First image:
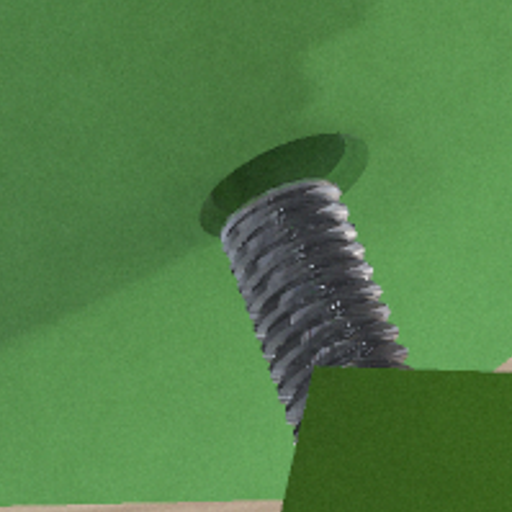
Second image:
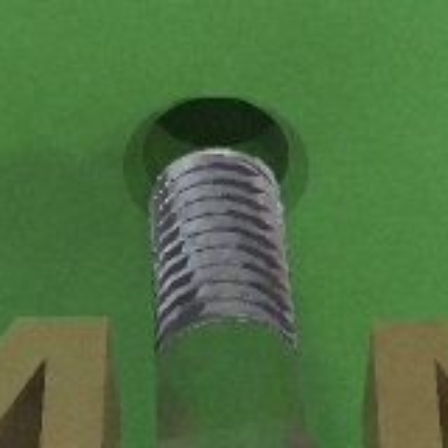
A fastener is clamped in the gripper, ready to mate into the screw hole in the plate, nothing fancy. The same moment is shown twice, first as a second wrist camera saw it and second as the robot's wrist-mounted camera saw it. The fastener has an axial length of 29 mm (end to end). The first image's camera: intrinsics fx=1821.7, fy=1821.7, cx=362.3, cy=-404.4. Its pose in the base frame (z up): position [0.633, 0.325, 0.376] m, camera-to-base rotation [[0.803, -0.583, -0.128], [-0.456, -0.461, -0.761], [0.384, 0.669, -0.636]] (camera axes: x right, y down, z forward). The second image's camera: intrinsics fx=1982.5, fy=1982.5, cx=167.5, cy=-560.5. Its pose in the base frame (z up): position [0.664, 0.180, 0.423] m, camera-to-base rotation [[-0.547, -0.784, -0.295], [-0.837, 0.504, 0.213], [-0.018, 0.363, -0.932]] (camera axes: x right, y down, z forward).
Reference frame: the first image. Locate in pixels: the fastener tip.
[278, 209]
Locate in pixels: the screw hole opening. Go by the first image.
[285, 187]
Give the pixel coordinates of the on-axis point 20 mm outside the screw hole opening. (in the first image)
[416, 508]
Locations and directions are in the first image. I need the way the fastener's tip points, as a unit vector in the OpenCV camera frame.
[-0.38, -0.70, 0.60]
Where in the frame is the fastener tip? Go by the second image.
[215, 195]
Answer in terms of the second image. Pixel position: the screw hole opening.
[216, 168]
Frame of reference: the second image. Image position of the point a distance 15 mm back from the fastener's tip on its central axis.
[229, 399]
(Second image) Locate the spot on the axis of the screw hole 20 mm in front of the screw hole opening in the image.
[217, 446]
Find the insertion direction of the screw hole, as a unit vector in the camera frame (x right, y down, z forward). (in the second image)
[0.02, -0.36, 0.93]
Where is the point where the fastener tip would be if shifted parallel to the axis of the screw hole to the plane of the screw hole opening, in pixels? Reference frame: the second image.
[215, 181]
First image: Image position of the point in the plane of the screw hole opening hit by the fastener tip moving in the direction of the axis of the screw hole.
[271, 192]
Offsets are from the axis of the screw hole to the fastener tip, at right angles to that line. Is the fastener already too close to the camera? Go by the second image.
No
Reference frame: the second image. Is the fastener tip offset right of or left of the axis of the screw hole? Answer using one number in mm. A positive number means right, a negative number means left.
0.0
